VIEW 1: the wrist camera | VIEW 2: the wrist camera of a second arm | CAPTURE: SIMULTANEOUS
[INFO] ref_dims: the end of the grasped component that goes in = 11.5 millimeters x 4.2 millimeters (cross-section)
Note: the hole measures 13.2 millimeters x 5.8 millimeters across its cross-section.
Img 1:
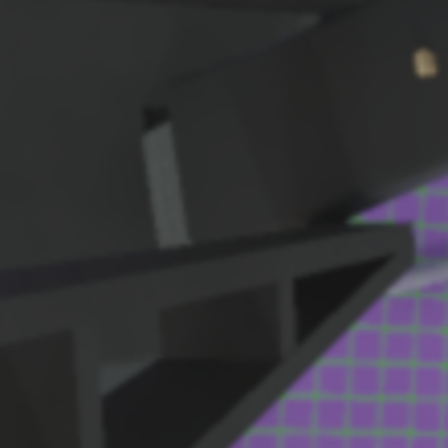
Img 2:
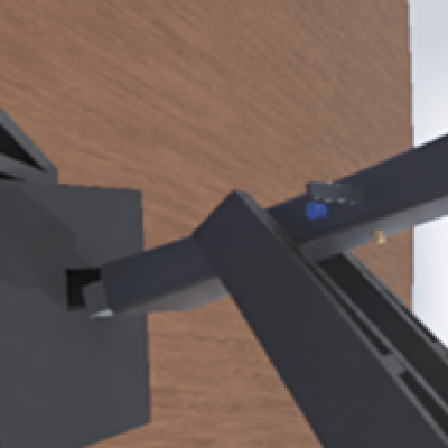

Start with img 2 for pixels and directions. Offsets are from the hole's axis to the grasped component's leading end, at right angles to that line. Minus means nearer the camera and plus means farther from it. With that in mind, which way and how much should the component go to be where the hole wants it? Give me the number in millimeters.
-2 mm

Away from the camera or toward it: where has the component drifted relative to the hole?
Away from it

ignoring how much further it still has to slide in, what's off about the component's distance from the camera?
it's too far

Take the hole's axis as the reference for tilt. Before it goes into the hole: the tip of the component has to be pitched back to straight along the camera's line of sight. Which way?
Toward the lens

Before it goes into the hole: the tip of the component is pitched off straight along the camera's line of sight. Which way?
Away from the lens

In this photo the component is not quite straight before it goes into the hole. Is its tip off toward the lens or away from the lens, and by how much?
Away from the lens, 14°

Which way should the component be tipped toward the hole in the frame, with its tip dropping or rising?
rising

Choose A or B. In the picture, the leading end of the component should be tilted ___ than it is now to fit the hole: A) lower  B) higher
B

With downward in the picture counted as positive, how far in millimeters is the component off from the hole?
+2 mm

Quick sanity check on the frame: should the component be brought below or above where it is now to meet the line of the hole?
Above

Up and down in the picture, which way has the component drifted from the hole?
Down

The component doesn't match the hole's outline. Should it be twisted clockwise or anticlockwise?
anticlockwise
